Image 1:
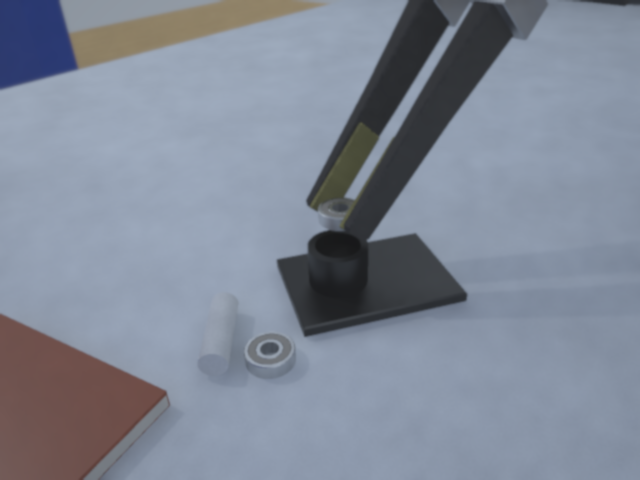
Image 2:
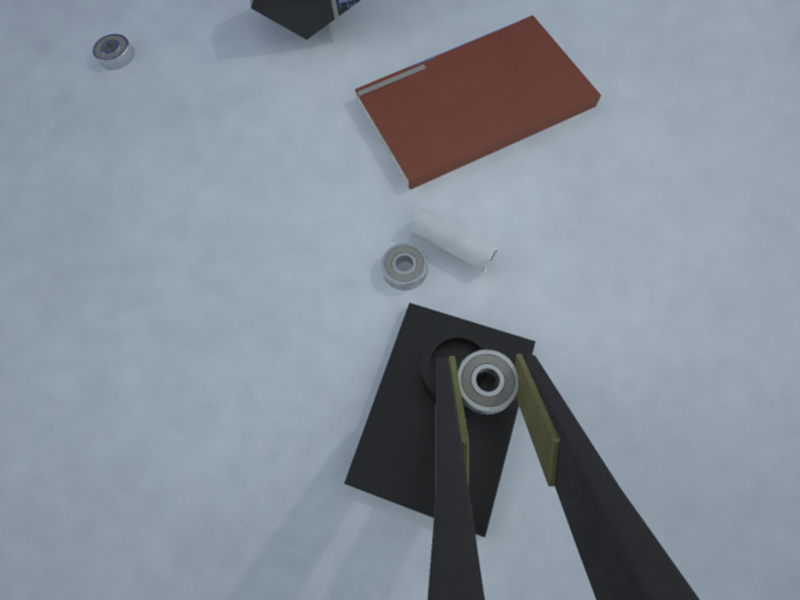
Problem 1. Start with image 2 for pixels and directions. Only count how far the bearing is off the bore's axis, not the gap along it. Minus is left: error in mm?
7.8 mm
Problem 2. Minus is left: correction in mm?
-7.8 mm
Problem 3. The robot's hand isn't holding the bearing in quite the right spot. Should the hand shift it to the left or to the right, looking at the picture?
It should shift it to the left.
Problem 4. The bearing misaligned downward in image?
Yes
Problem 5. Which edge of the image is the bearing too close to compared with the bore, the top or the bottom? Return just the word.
bottom
